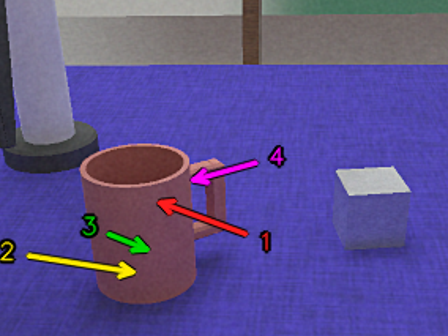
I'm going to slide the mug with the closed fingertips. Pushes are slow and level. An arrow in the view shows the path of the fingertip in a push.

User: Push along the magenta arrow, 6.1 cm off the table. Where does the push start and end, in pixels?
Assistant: From [255, 162] to [193, 179]

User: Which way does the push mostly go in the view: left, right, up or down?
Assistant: left

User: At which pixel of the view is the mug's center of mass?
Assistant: [150, 227]

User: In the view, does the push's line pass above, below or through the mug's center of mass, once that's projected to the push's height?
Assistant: Through it

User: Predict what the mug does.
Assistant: It slides along with almost no turn.
